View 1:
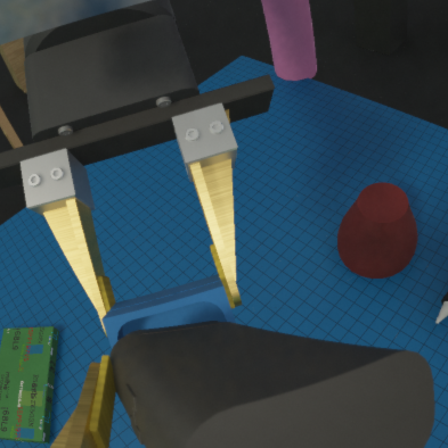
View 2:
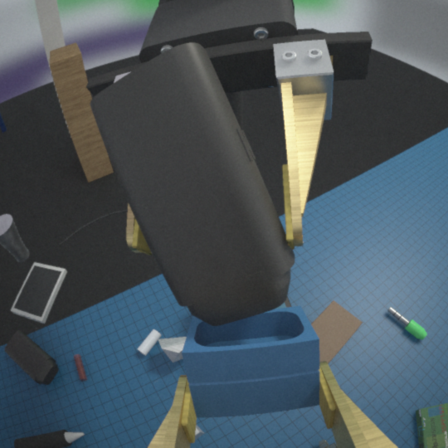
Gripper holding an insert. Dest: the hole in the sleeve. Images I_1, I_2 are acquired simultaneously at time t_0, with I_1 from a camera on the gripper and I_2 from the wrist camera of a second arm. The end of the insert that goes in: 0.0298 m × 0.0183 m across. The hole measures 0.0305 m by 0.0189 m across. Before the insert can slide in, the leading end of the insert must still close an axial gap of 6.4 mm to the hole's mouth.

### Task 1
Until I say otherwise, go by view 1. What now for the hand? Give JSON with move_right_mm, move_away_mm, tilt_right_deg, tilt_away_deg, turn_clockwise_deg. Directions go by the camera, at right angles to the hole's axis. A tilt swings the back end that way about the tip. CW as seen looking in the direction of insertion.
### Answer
{"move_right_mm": -0.2, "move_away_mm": -2.0, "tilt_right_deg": -16, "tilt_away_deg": 11, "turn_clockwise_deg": -12}
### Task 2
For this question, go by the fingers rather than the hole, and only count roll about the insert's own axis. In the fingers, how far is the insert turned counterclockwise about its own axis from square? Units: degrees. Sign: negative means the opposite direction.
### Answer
1
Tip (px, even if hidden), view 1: (174, 356)
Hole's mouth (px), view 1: (174, 342)
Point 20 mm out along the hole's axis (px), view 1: (171, 367)
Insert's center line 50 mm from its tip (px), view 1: (258, 408)
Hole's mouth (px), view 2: (248, 328)
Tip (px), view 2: (248, 305)
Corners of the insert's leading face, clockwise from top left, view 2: (217, 304), (287, 281), (286, 305), (206, 329)
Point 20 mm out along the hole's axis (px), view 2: (241, 261)
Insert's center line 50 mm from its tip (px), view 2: (172, 140)
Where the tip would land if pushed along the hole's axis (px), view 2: (250, 325)
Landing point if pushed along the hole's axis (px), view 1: (174, 349)
